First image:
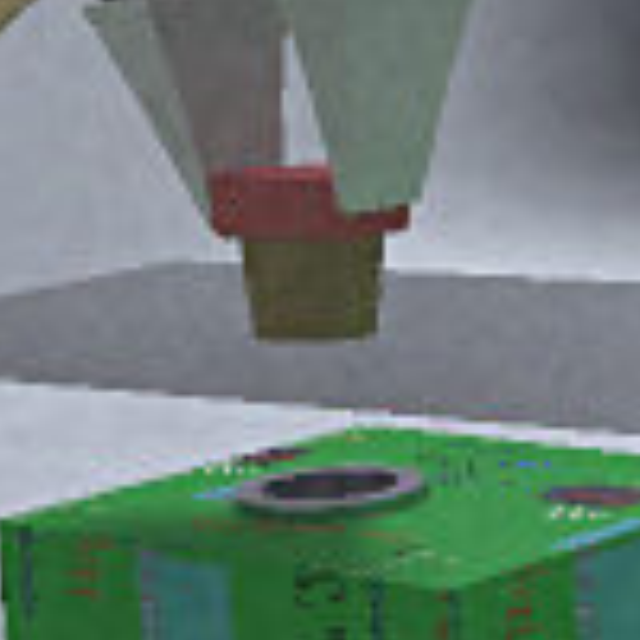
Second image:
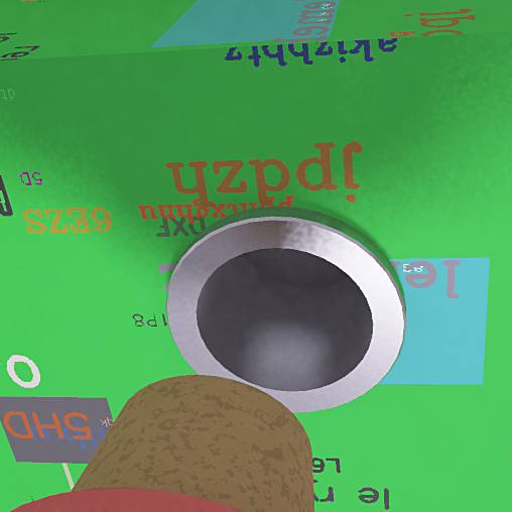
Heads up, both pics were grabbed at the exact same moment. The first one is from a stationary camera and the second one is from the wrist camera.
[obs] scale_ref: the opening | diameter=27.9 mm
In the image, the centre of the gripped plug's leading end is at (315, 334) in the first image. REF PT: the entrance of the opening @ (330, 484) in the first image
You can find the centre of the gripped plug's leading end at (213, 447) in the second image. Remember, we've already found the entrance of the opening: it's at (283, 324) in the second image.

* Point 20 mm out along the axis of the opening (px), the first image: (323, 383)
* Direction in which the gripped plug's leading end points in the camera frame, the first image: [0.03, 1.00, 0.08]
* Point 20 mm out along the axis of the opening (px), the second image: (264, 415)
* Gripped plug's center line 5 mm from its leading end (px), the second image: (204, 482)
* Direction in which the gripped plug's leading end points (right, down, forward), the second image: [0.11, -0.55, 0.83]
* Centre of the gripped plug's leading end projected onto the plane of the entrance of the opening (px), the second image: (255, 297)
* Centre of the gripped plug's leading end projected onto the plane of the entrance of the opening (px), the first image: (326, 491)
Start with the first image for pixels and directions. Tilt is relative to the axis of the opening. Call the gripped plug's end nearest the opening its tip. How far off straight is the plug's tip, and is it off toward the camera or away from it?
1.6°, toward the camera
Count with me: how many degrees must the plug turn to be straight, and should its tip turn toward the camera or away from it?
1.6 degrees, away from the camera.
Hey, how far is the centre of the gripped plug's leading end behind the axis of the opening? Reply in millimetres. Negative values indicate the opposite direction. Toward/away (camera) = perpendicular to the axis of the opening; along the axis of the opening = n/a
-6.4
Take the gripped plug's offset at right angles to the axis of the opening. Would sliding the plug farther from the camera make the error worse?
No
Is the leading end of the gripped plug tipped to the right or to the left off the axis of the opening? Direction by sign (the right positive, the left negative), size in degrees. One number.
-2.1
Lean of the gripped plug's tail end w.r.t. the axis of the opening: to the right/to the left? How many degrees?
Right, 2.1°
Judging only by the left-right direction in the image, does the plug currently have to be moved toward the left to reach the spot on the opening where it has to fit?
No
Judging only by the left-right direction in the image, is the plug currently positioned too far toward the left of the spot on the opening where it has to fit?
Yes
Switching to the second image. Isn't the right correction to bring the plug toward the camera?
No
